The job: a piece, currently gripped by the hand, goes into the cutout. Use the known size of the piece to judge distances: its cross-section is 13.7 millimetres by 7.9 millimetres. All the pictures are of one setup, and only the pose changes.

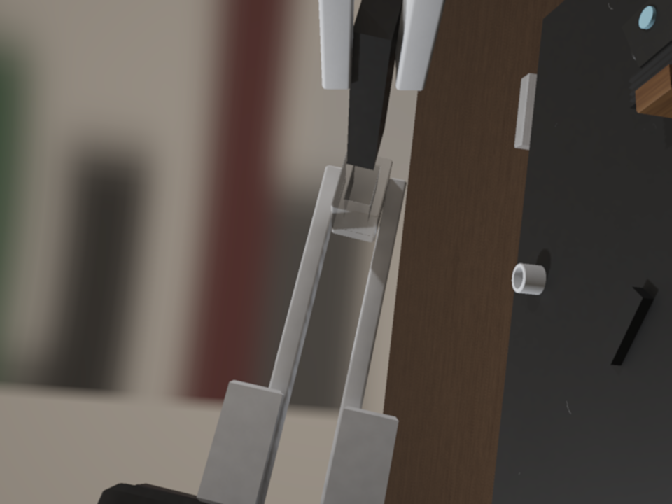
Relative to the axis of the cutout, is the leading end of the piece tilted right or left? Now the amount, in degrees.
0°

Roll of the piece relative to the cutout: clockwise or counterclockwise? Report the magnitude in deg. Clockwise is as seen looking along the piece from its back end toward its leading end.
0°

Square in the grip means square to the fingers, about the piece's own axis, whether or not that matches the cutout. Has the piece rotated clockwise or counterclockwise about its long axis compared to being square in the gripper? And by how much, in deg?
clockwise, 14°

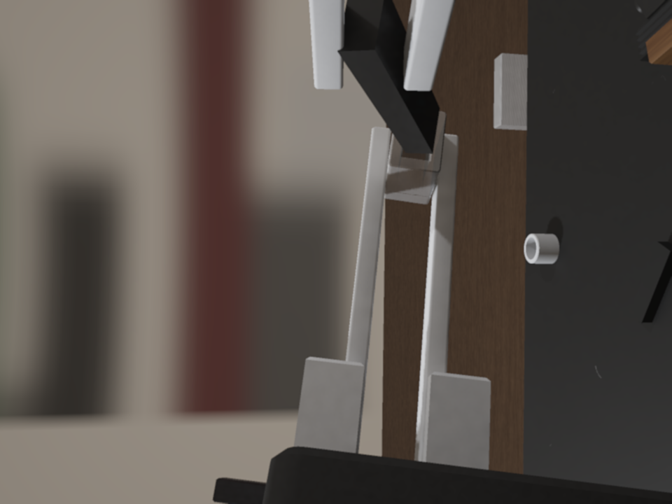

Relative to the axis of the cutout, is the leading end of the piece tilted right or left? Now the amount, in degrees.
right, 19°

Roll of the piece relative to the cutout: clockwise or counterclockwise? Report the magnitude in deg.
clockwise, 3°

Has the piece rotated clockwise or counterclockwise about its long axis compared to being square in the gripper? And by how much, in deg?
clockwise, 10°

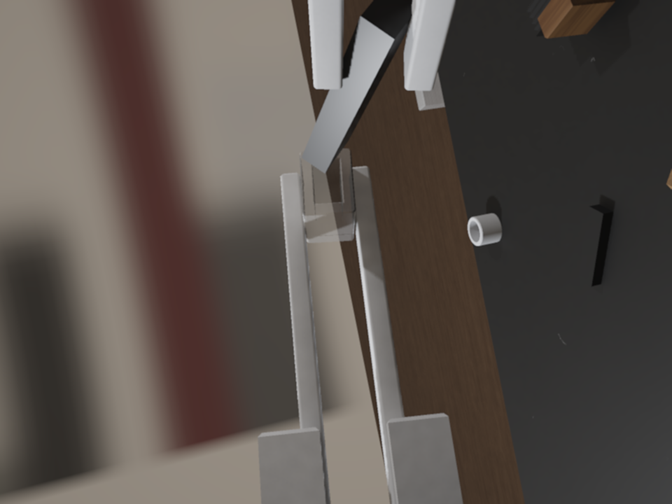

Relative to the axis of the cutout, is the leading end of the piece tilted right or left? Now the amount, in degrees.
left, 16°

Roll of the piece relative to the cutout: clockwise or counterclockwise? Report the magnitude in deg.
clockwise, 35°

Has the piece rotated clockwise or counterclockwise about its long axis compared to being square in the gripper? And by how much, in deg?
clockwise, 29°

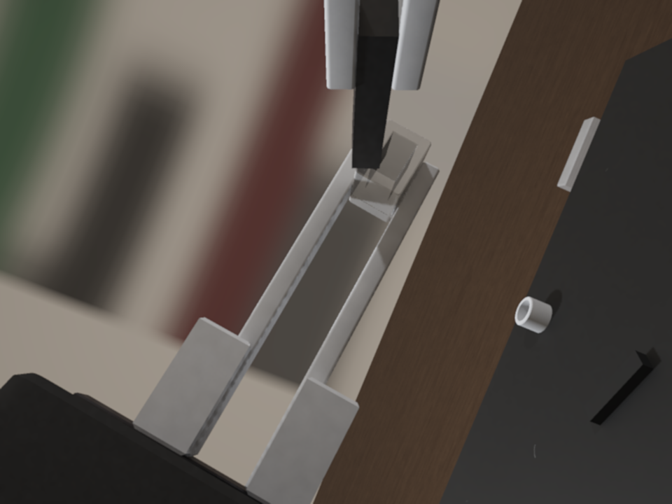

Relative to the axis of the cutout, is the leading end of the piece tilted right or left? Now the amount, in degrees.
right, 4°

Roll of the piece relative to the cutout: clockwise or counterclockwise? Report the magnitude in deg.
counterclockwise, 30°

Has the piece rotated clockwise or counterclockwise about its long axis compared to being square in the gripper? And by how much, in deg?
0°

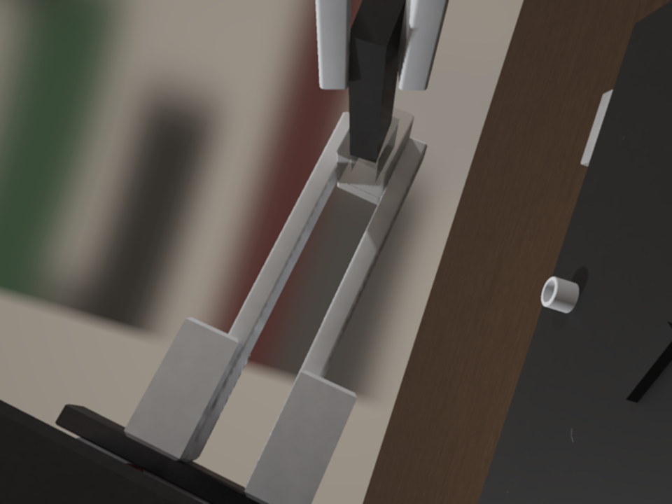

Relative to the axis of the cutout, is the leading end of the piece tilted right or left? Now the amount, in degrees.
right, 1°

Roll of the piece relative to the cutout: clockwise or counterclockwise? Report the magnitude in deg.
counterclockwise, 7°

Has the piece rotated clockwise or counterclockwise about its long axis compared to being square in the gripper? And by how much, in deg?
clockwise, 19°

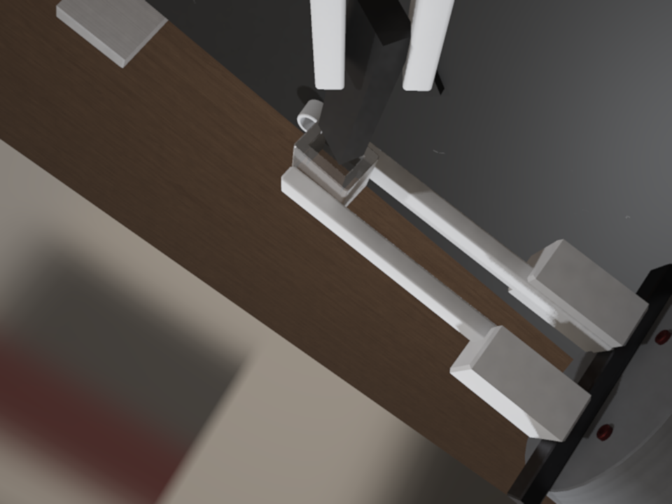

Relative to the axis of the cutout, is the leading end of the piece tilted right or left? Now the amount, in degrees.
left, 2°

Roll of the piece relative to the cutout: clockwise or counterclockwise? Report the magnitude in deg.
clockwise, 23°

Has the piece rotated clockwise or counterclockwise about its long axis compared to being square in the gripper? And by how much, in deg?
counterclockwise, 27°

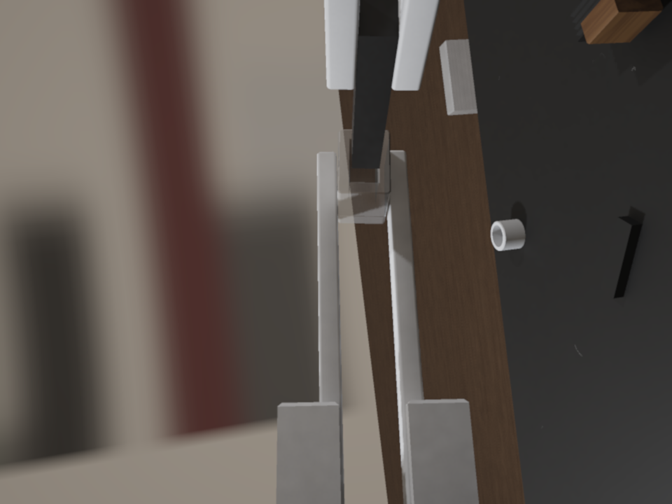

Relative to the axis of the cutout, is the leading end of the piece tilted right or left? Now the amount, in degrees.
0°

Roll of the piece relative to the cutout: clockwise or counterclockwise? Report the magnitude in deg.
0°

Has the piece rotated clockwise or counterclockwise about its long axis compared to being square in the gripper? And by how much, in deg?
0°

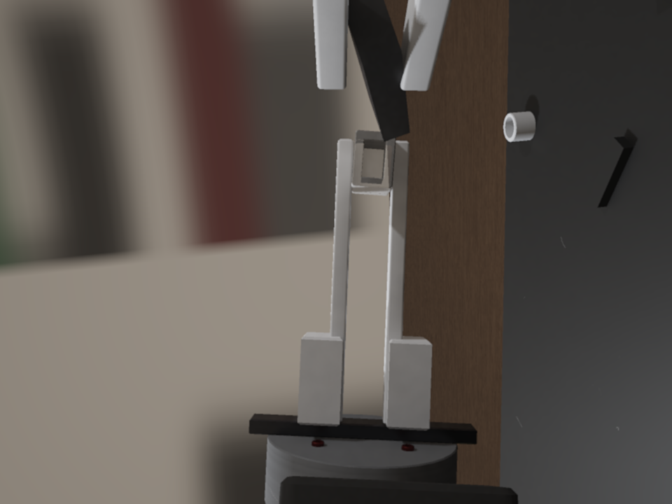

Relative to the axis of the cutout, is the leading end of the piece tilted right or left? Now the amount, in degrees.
right, 8°

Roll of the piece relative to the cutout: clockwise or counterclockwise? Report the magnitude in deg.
counterclockwise, 23°

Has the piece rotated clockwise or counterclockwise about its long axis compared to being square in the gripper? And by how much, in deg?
counterclockwise, 19°
